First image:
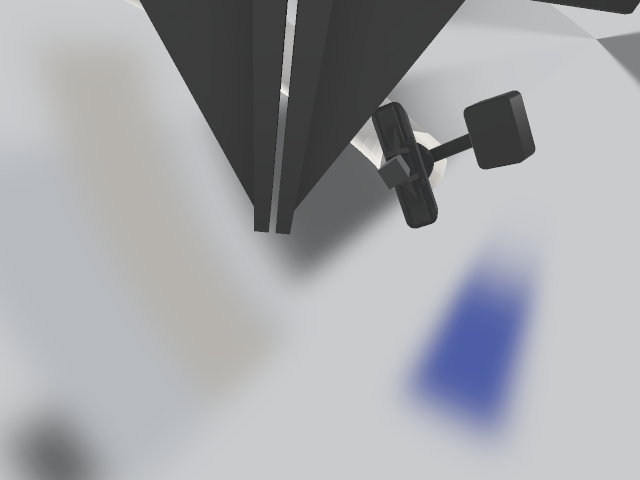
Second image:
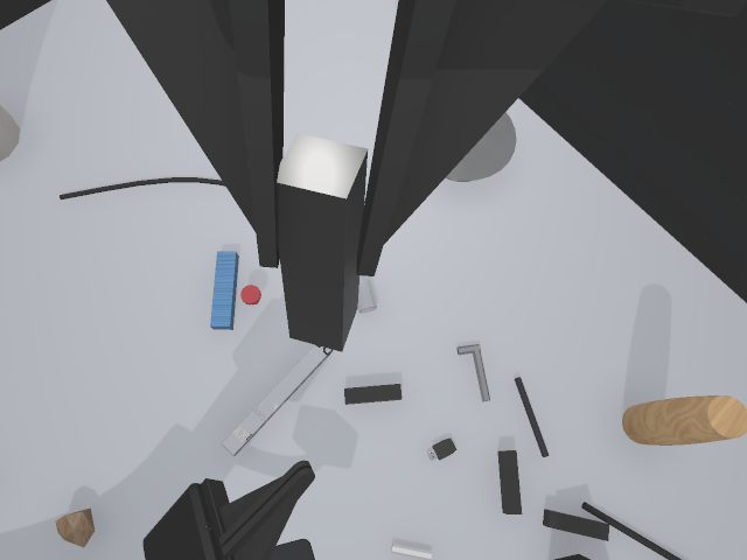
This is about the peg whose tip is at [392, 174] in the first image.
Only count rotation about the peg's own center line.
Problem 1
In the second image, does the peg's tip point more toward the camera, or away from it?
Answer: away

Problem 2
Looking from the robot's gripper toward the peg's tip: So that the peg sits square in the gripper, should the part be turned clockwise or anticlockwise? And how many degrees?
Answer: anticlockwise, 14.7 deg

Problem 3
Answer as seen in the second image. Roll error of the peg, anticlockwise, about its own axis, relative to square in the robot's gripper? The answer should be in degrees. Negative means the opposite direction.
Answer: -14.7

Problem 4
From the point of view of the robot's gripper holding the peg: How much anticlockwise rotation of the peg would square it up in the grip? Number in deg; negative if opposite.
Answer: 14.7
